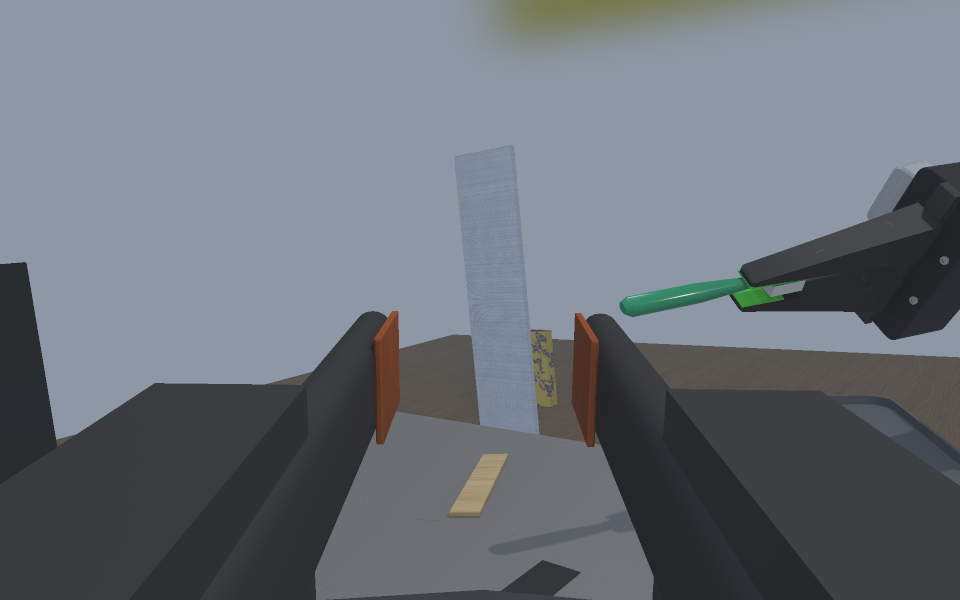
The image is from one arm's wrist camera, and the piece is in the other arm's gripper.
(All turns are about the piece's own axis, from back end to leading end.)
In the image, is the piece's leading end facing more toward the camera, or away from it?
Toward
